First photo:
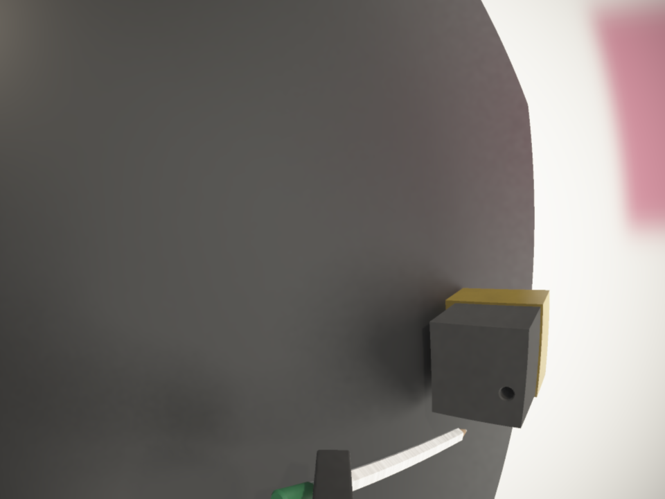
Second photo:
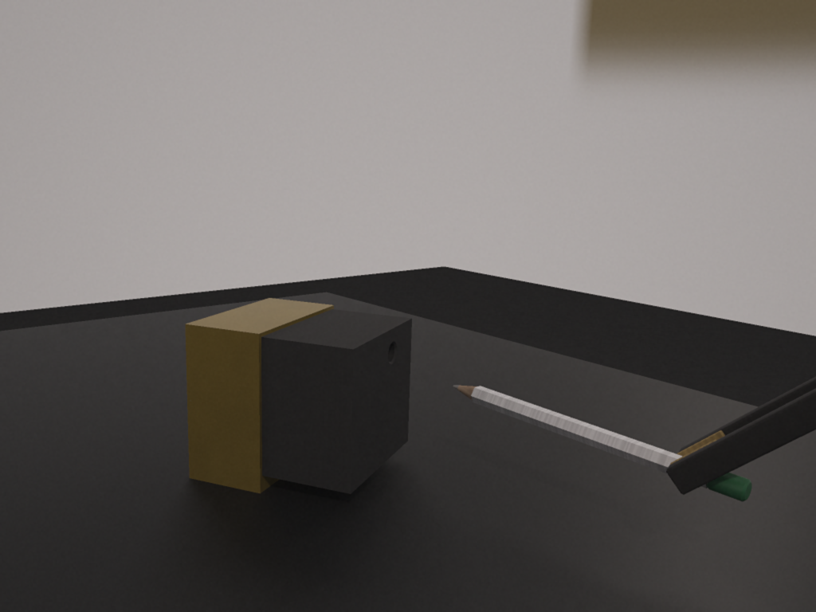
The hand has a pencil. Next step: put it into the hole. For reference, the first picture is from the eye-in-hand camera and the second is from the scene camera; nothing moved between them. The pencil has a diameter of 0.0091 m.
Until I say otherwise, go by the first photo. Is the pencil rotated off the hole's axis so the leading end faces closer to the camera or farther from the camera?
farther
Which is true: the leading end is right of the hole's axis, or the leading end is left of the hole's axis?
left
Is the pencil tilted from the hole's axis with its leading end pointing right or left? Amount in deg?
right, 11°
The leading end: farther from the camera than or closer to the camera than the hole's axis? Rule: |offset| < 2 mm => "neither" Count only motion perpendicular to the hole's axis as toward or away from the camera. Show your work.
The first photo: leading end at (466, 430), hole at (506, 393)
The second photo: leading end at (453, 385), hole at (392, 352)
Let g be the gap along the axis, d the offset away from the first photo's camera, and s the offset to the right in the first photo
s ≈ -10.2 mm
In the first photo it looks 32.4 mm out along the axis: 0.54 g + 0.84 d + 0.03 s = 32.4
In the second photo it looks 33.6 mm out along the axis: 0.93 g + 0.36 d + 0.05 s = 33.6
Solving: g = 28.8 mm, d = 20.4 mm
=> farther
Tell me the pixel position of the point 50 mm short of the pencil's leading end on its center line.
(430, 447)
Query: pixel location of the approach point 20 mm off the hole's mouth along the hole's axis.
(498, 409)
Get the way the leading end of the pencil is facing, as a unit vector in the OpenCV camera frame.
[0.68, 0.23, 0.69]
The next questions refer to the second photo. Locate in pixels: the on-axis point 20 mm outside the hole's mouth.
(429, 357)
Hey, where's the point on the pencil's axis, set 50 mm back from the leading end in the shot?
(534, 414)
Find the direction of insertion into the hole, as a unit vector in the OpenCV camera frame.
[-0.93, -0.10, 0.35]
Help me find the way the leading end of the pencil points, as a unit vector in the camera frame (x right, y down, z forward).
[-0.72, -0.20, 0.66]
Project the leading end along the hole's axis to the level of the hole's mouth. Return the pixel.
(402, 378)
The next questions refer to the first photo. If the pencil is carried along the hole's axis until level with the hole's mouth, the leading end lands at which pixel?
(481, 407)
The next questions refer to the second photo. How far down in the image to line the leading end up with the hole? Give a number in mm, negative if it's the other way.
-12.6
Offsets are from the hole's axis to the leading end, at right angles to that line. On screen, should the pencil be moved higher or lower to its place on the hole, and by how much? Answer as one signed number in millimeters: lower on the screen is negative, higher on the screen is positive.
+12.6 mm
